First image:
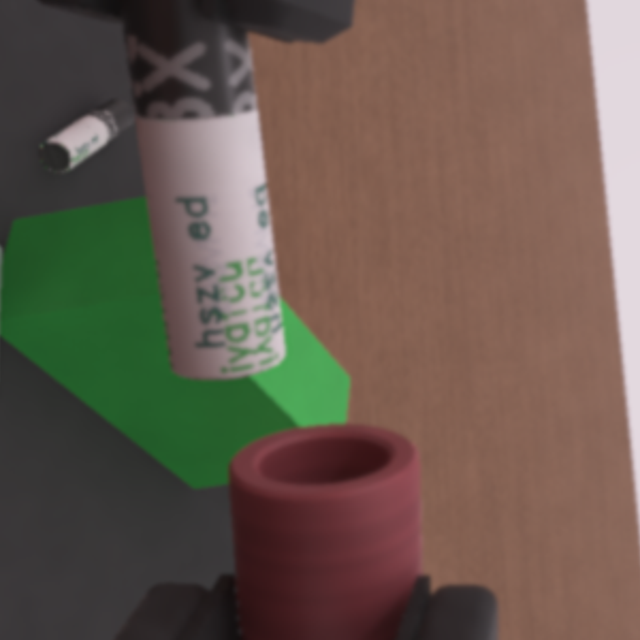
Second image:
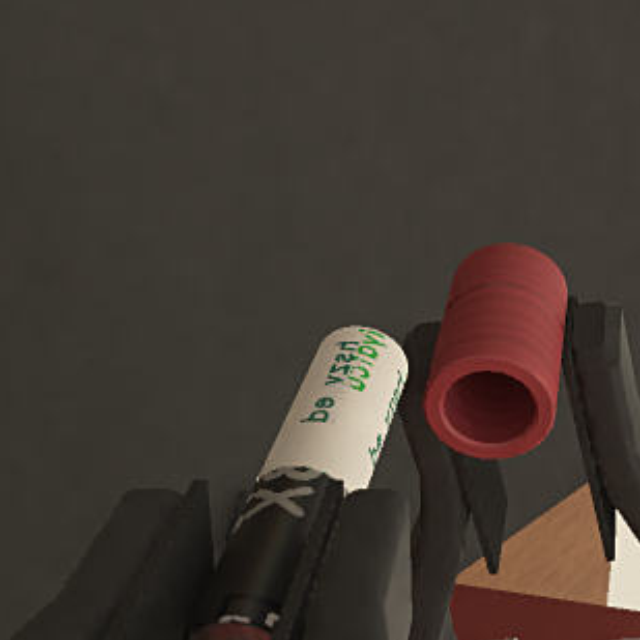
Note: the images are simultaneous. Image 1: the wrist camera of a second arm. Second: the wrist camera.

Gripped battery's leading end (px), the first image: (229, 363)
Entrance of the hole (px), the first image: (325, 456)
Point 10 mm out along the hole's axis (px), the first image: (319, 350)
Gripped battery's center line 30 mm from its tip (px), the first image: (188, 49)
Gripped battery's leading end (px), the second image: (363, 361)
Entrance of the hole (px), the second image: (489, 410)
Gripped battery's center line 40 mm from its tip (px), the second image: (254, 626)
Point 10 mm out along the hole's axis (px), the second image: (479, 463)
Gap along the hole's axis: 4.2 mm
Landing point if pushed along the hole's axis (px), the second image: (370, 340)
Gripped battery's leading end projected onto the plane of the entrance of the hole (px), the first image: (232, 404)
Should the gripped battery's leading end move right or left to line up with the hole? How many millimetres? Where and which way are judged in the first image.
Right, 7.9 mm
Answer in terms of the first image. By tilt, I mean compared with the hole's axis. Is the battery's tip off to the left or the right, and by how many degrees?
The right, 3°
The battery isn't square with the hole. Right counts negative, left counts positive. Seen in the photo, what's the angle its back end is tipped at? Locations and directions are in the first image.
3°
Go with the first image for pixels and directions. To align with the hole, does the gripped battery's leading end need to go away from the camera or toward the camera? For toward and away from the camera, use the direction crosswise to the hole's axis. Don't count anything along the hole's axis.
Toward
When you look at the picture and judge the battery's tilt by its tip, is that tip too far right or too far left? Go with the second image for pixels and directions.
The tip is too far right.
